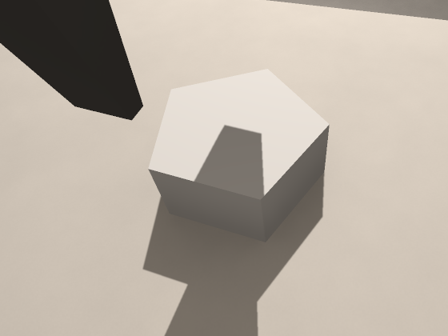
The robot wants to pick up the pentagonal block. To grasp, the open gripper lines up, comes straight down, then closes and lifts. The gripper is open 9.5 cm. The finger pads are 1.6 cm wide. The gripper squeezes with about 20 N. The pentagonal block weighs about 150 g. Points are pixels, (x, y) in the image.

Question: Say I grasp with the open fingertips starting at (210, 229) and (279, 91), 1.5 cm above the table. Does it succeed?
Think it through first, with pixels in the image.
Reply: Way in: clear.
The fingers overlap it by 2.2 cm from their tips.
Width at the pads: 7.8 cm
Once gripped, the pads press on it head-on.
Weight: about 150 g
Center of mass: (239, 150), 0.5 cm horizontally from the middle of where it's gripped
The pads can hold that.
Answer: Yes
